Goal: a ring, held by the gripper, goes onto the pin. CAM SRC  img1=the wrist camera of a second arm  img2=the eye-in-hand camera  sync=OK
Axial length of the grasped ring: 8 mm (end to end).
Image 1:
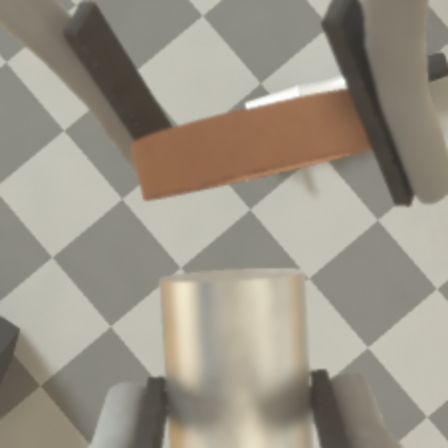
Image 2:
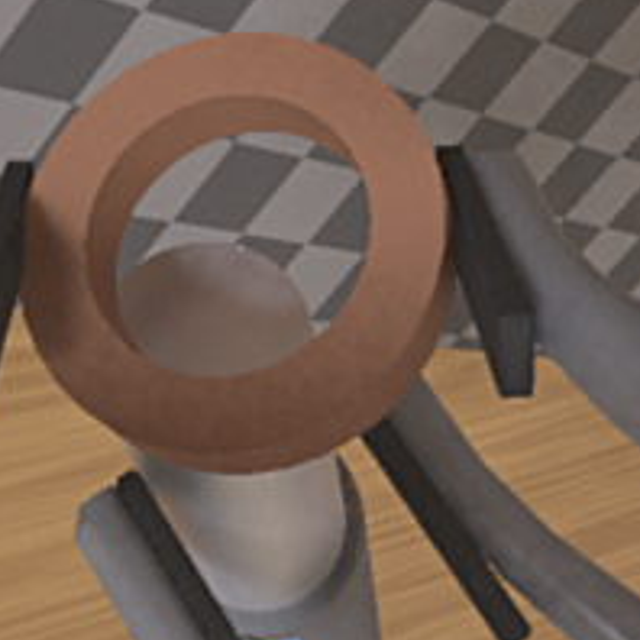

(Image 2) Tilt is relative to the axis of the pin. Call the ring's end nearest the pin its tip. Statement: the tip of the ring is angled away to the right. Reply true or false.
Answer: true
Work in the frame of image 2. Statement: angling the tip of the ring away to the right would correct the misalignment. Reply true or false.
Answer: false
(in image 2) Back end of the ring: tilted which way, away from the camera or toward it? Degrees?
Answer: Toward the camera, 3°
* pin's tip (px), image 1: (232, 274)
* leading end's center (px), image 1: (268, 173)
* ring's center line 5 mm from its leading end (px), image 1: (259, 137)
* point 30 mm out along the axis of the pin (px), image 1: (220, 57)
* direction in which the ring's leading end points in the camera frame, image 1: [0.23, 0.97, 0.08]
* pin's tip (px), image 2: (200, 345)
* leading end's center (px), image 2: (249, 261)
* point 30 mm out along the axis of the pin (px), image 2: (149, 190)
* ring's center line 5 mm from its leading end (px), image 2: (234, 241)
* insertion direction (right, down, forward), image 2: [0.07, 0.56, 0.83]
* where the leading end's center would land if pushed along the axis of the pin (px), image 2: (265, 326)
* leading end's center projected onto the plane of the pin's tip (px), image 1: (273, 273)
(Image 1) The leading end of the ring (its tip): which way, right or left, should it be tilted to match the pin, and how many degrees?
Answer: Left, 10°
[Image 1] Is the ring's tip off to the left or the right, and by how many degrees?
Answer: The right, 10°
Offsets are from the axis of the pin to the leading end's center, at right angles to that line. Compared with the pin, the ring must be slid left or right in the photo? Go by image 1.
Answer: Left
